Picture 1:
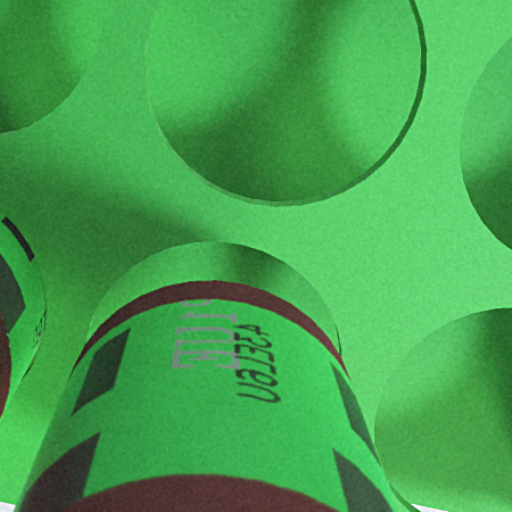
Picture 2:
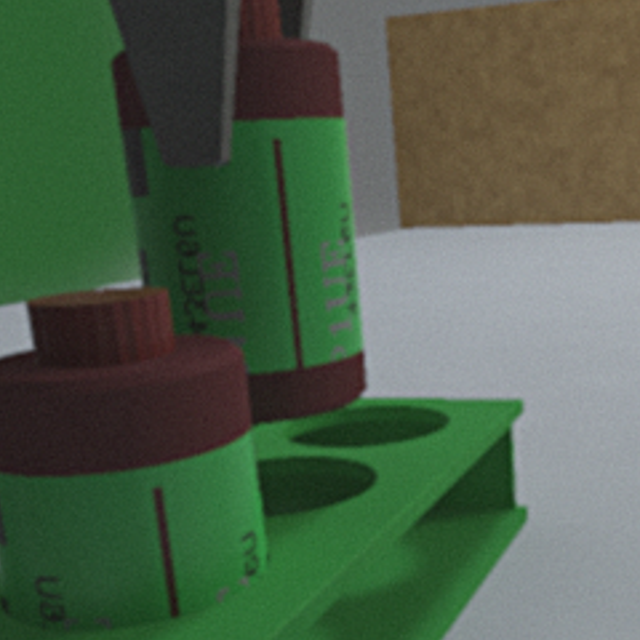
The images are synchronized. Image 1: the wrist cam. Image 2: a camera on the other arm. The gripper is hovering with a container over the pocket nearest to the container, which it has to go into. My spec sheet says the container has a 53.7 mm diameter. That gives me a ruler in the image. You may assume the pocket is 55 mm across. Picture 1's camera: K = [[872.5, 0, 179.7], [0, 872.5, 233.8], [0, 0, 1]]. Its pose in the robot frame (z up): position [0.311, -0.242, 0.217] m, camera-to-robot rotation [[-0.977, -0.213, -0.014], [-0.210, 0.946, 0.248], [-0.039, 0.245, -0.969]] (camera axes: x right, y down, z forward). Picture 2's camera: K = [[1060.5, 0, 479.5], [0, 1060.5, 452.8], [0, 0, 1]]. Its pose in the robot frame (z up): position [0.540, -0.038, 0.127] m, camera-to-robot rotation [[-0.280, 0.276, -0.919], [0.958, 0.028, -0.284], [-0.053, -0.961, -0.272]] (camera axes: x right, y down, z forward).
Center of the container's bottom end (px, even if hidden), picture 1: (209, 414)
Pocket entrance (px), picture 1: (212, 366)
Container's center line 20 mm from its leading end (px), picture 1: (208, 467)
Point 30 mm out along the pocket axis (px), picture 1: (211, 432)
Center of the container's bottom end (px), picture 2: (266, 401)
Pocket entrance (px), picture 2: (275, 484)
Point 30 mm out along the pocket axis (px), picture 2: (263, 375)
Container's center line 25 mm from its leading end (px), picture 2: (255, 306)
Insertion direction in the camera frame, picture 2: [0.05, 0.96, 0.27]
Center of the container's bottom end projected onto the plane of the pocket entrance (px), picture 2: (275, 485)
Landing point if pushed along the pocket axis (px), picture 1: (210, 366)

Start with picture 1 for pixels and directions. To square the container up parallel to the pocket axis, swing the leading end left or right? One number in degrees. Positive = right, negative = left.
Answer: 0

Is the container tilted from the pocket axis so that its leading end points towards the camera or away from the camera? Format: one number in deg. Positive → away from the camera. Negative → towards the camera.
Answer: 0
